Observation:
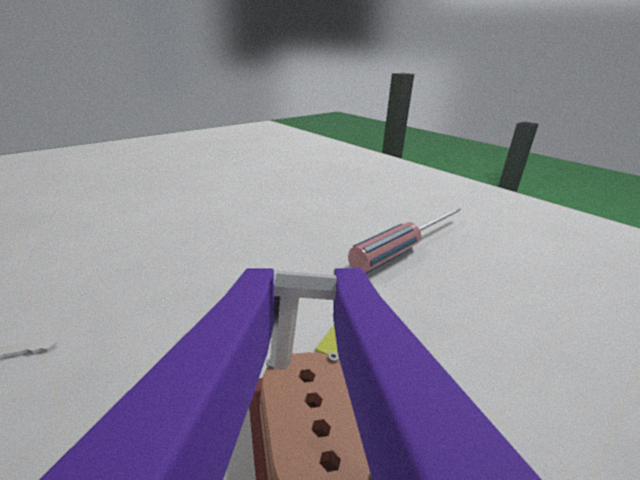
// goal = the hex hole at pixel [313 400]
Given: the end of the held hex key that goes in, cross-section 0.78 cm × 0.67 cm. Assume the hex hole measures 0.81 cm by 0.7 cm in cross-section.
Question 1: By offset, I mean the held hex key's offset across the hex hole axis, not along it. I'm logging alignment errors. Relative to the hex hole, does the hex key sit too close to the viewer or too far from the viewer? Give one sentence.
It sits too close to the viewer.
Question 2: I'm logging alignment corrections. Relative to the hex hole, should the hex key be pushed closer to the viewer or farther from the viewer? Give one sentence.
It should be pushed farther from the viewer.
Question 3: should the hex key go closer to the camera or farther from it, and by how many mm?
farther from the camera, 4.4 mm
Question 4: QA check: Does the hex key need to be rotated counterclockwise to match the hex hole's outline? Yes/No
Yes
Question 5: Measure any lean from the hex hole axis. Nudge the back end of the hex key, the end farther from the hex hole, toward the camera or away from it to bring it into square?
Away from it
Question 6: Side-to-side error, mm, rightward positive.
-14.7 mm
